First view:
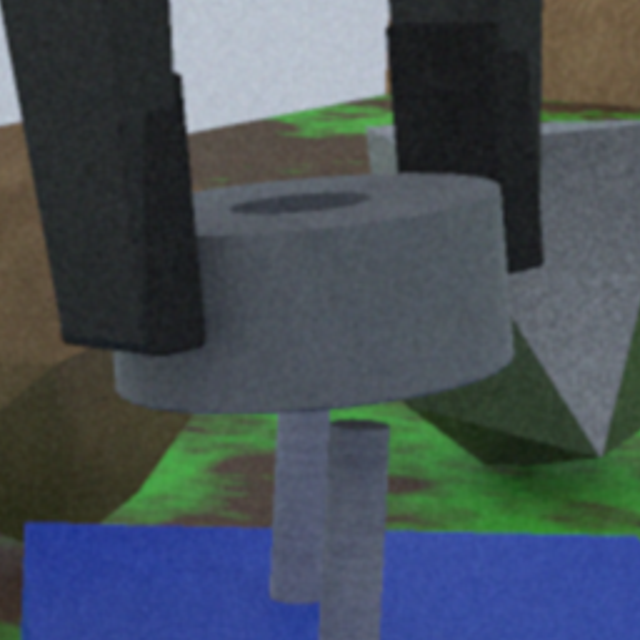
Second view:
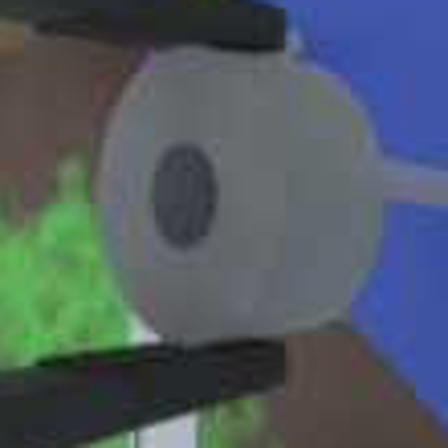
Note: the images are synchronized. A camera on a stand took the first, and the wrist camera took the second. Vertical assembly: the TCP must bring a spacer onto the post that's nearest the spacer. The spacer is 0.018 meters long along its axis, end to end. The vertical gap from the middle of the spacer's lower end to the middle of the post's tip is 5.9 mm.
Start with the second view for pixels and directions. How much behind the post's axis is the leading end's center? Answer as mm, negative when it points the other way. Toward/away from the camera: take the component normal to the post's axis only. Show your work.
The second view: leading end at [287, 196], post at [323, 165]
The first view: leading end at [315, 372], post at [359, 424]
Let g be the gap along the axis, d the offset away from the second view's camera, and s the offset downward in the second view
s ≈ 5.7 mm
In the second view it looks 4.2 mm out along the axis: 0.7 g + 0.72 d - 0.02 s = 4.2
In the first view it looks 5.2 mm out along the axis: 0.98 g + 0.16 d - 0.11 s = 5.2
Solving: g = 5.9 mm, d = 0.3 mm
Answer: 0.3
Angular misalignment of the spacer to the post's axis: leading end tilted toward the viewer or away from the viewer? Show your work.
Leading end at [287, 196]
10 mm back along its center line: [231, 196]
If it were straight, that would be at [236, 188]
The difference has a component of 3.2 px away from the viewer
At about 4.9 px/mm, that's 3.2 / 4.9 = 0.7 mm
Its rear end leans asin(0.7 / 10) = 4° that way, so its leading end points toward the viewer
Answer: Toward
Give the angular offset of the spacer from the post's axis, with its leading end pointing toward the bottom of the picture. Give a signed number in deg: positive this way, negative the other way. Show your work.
Leading end at [287, 196]
10 mm back along its center line: [231, 196]
If it were straight, that would be at [236, 188]
The difference has a component of 8.1 px toward the bottom of the picture
At about 6.94 px/mm, that's 8.1 / 6.94 = 1.2 mm
Its rear end leans asin(1.2 / 10) = 7° that way, so its leading end points toward the top of the picture
Answer: -7
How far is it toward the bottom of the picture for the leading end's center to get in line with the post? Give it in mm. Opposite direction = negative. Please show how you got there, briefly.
Leading end at [287, 196], post at [323, 165]
Gap along the axis ≈ 5.9 mm
Pushed straight on, it lands at [315, 200]
Its miss has a component of 36.1 px toward the bottom of the picture
Scale that way ≈ 6.3 px/mm
Offset = 36.1 / 6.3 = 5.7 mm
Answer: -5.7
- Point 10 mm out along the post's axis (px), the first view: [364, 330]
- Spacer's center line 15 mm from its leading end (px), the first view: [302, 229]
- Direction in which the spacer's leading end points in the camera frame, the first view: [0.09, 0.99, 0.10]
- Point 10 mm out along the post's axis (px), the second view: [275, 156]
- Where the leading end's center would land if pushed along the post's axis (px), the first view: [312, 427]
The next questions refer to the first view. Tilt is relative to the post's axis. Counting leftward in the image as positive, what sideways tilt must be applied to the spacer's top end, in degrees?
-8°
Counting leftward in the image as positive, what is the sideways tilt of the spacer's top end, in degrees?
8°
